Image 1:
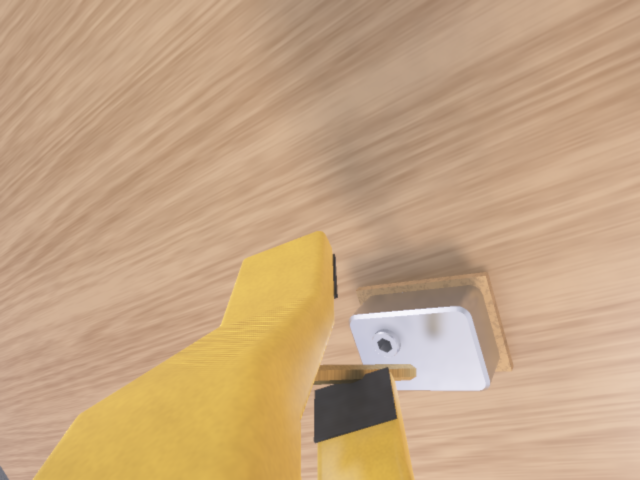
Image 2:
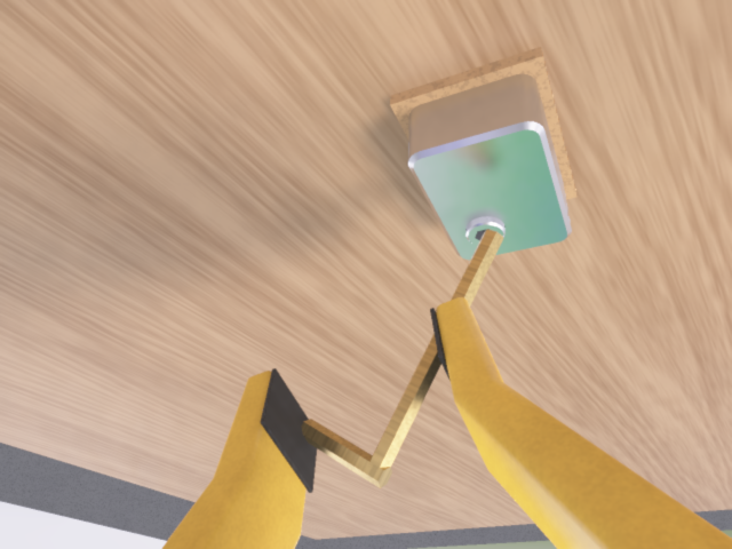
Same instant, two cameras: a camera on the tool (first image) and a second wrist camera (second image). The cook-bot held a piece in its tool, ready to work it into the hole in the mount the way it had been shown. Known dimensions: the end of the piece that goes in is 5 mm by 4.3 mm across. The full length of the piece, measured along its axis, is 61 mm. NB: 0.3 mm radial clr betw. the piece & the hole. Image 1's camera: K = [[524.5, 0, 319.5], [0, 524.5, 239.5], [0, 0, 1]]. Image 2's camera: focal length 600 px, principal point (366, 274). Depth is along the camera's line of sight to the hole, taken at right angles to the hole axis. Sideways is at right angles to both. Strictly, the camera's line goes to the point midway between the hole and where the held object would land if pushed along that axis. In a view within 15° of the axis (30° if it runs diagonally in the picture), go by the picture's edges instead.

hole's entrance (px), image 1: (384, 345)
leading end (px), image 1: (411, 372)
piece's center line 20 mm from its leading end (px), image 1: (372, 373)
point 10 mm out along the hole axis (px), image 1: (373, 361)
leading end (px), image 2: (494, 233)
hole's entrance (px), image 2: (485, 235)
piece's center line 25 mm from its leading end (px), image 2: (446, 330)
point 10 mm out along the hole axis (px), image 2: (488, 267)
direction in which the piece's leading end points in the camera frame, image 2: [0.46, -0.87, 0.18]
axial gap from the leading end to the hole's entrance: 9 mm
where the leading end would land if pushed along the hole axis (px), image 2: (492, 203)
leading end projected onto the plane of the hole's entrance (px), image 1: (420, 356)
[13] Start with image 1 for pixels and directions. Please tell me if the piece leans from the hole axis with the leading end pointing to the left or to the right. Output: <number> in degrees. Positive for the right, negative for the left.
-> 27
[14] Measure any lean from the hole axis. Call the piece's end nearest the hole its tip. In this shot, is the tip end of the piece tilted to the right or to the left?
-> It's tilted to the right.
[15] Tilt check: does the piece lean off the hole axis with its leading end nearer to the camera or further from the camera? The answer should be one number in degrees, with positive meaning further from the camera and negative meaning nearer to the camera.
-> 19
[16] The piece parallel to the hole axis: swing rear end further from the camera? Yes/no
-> yes
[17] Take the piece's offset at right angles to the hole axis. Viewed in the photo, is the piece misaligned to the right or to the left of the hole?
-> Right
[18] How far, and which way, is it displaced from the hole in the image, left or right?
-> 12 mm right
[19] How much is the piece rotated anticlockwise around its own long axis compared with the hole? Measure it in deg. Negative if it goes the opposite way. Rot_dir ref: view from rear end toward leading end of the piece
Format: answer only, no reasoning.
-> -2
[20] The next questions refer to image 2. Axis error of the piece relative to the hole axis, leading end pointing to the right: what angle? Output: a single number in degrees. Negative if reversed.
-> 29
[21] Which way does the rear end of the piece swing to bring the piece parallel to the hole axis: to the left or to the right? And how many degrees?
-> 29° right
